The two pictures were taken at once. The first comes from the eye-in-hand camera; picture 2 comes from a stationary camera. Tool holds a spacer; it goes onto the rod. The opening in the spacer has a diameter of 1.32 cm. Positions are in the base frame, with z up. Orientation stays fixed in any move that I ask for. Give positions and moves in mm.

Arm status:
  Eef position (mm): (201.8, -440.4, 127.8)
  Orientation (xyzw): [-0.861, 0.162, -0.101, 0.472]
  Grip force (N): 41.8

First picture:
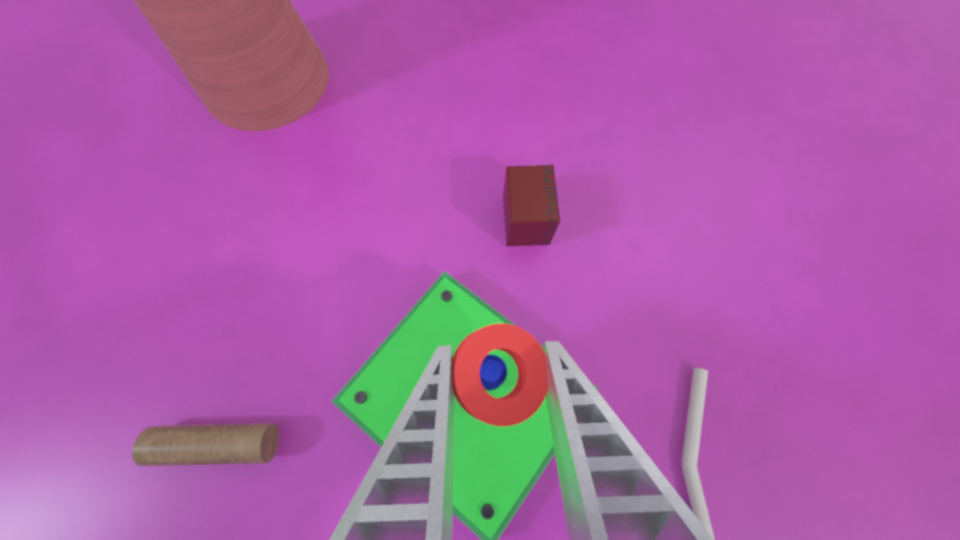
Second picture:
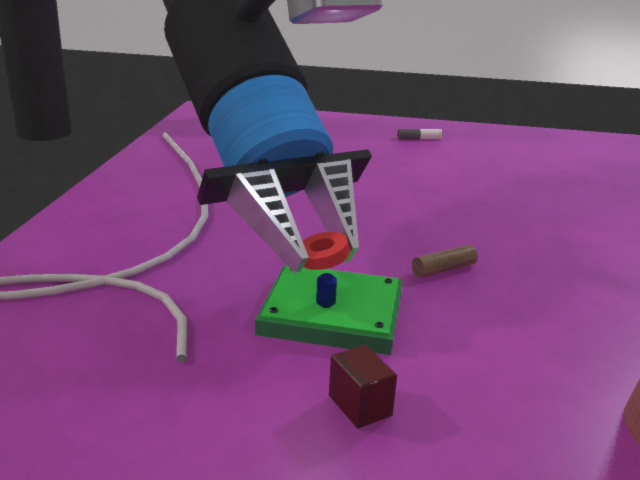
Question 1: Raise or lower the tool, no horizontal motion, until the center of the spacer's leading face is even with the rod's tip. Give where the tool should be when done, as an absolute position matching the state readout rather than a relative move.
(201.8, -440.4, 116.9)
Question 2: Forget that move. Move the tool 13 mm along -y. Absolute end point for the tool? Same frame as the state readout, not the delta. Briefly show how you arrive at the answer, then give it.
Now at (201.8, -440.4, 127.8)
Move by (0.0, -13.0, 0.0)
x: 201.8 + 0.0 = 201.8
y: -440.4 - 13.0 = -453.4
z: 127.8 + 0.0 = 127.8
Answer: (201.8, -453.4, 127.8)
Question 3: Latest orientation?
[-0.861, 0.162, -0.101, 0.472]
